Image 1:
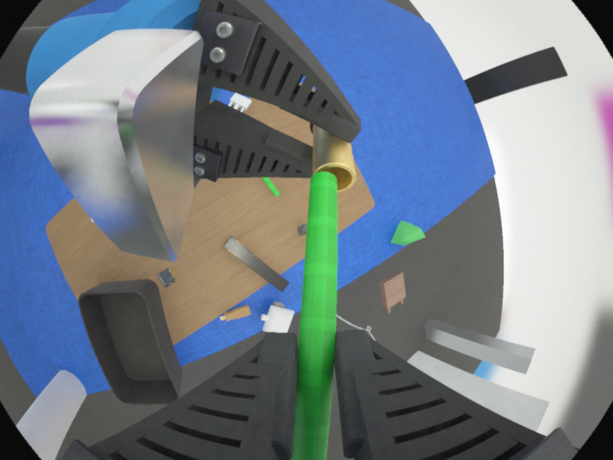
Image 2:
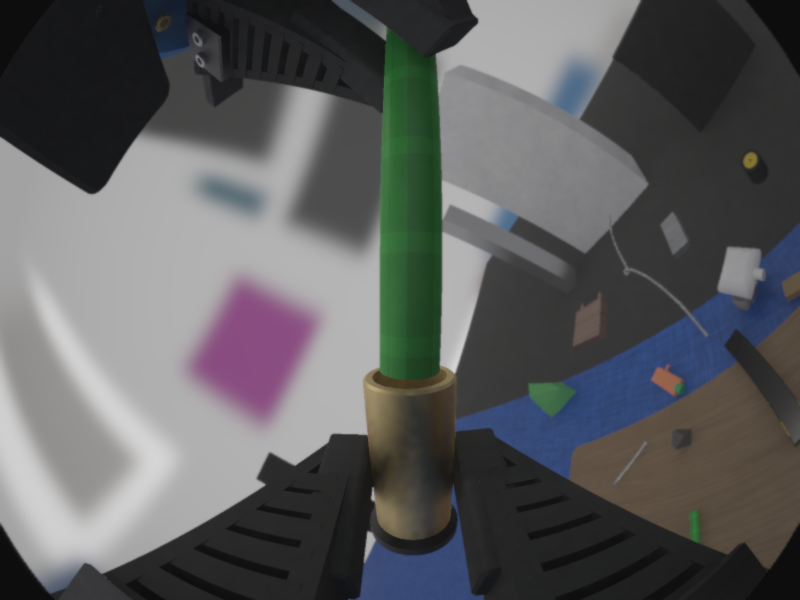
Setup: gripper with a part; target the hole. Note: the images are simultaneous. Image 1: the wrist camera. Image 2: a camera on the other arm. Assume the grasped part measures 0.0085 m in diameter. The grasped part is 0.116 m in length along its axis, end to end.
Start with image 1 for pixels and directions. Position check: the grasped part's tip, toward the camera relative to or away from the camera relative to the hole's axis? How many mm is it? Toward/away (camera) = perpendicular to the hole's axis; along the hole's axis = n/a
Toward, 2 mm
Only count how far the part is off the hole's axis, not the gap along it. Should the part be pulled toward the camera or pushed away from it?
pushed
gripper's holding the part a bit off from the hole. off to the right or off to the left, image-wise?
to the left
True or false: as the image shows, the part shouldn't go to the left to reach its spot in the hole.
True
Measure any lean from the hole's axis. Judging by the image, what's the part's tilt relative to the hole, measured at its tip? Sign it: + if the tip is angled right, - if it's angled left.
2°
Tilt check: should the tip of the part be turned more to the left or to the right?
left
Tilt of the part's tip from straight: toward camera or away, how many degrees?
Toward, 2°
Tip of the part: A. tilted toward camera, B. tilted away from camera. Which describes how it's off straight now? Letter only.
A
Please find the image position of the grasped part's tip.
(323, 180)
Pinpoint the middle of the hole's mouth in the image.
(334, 179)
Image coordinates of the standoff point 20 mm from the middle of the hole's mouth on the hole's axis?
(337, 231)
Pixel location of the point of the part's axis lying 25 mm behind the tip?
(321, 253)
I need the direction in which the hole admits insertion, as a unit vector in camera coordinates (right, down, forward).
[0.03, -0.87, 0.49]
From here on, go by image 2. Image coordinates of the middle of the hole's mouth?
(409, 375)
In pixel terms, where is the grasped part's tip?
(409, 369)
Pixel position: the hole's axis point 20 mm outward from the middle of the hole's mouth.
(404, 246)
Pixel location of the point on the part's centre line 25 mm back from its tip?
(411, 191)
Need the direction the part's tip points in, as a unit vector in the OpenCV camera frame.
[-0.01, 1.00, 0.08]
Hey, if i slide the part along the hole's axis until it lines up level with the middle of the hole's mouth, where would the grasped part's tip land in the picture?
(410, 384)
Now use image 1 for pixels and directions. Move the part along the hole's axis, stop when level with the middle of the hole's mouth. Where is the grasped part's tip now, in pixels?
(323, 175)
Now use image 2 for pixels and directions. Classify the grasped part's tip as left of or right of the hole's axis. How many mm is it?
0 mm
